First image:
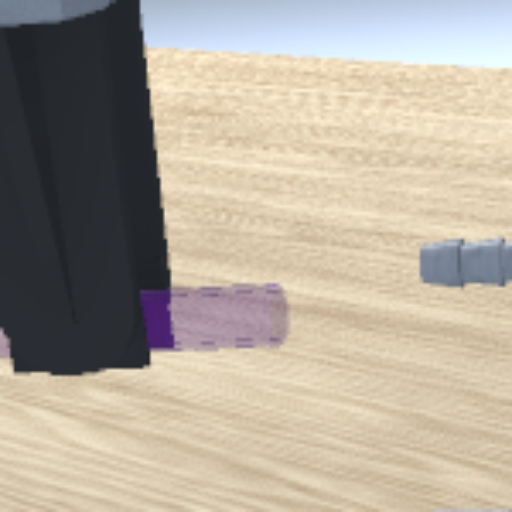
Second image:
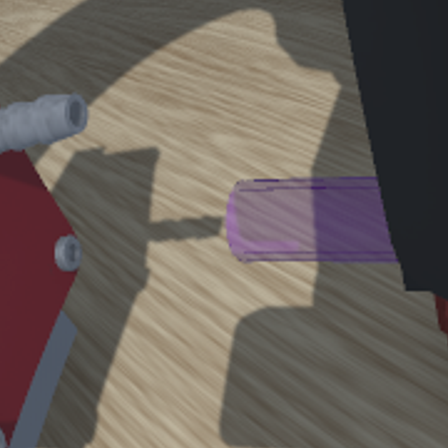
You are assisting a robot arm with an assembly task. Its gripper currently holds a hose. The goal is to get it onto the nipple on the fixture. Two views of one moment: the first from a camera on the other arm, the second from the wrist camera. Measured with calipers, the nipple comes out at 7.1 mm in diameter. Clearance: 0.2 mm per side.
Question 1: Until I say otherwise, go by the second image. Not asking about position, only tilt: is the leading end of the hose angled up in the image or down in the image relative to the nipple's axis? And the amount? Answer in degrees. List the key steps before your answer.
Leading end at (241, 221)
10 mm back along its center line: (320, 219)
If it were straight, that would be at (320, 216)
The difference has a component of 3.4 px down in the image
At about 8.62 px/mm, that's 3.4 / 8.62 = 0.4 mm
Its rear end leans asin(0.4 / 10) = 2° that way, so its leading end points up in the image
Answer: up, 2 degrees
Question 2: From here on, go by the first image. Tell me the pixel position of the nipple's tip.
(423, 264)
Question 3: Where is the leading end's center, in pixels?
(279, 314)
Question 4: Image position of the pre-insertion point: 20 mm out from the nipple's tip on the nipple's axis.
(289, 268)
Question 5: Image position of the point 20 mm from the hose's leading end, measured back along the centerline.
(157, 320)
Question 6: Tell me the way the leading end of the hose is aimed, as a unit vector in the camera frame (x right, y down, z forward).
[0.98, -0.05, -0.19]
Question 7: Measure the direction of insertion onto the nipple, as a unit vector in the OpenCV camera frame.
[0.99, -0.03, -0.15]
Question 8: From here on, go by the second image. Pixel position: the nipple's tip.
(76, 113)
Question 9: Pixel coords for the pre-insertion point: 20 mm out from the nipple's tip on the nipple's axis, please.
(200, 92)
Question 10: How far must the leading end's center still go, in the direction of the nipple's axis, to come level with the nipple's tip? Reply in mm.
26.3 mm
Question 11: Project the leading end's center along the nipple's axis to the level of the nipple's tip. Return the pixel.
(70, 235)
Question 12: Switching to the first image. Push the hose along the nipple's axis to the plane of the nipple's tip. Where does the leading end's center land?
(446, 310)
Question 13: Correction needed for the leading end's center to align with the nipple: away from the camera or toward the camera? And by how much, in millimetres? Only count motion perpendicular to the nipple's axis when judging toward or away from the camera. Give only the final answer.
toward, 15.3 mm
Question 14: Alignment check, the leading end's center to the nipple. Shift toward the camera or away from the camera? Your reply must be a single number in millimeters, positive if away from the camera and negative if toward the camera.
-15.3
